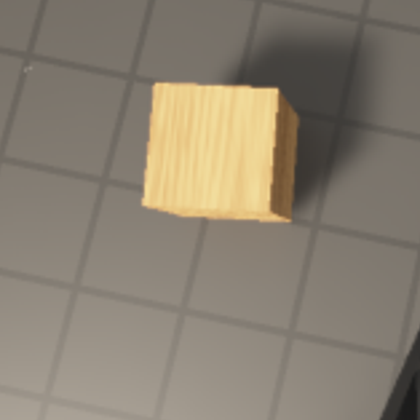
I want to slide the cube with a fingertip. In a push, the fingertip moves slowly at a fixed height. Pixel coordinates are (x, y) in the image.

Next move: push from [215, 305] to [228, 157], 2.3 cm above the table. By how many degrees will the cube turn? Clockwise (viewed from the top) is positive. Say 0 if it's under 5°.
0
